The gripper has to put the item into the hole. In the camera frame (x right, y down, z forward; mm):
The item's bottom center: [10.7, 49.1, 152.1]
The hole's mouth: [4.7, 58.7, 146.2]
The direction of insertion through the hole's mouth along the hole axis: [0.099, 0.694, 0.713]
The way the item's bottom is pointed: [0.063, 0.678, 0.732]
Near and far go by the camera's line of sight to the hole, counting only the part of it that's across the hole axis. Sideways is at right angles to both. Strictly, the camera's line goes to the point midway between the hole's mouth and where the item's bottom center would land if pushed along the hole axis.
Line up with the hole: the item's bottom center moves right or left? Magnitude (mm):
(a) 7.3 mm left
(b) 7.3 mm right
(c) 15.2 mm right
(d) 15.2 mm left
a

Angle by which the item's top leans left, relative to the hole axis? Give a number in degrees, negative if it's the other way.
-2

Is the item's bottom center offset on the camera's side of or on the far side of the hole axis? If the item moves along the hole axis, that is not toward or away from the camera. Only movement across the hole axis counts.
far side

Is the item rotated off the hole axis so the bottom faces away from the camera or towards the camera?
away
